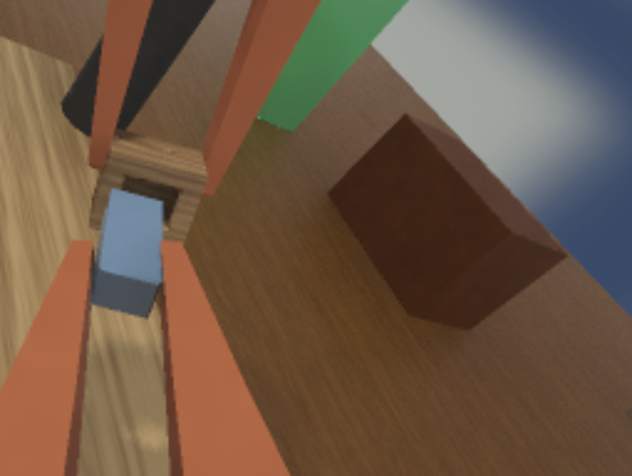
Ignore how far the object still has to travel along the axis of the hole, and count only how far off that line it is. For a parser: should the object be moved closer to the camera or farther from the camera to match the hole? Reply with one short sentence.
It should be moved farther from the camera.
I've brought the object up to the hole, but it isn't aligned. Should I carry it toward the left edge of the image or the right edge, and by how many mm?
The right edge, 5 mm
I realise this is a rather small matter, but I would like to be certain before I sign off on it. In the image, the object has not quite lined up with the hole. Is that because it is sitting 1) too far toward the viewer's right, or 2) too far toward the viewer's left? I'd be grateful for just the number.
2
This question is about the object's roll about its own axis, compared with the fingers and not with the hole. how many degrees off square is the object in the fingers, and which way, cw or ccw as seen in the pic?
14.8° cw
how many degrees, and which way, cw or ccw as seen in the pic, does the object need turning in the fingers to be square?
14.8° ccw
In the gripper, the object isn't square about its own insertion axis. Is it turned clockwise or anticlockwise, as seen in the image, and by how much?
clockwise, 14.8°
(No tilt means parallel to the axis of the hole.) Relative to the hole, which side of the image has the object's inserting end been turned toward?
Right
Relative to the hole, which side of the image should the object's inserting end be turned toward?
Left
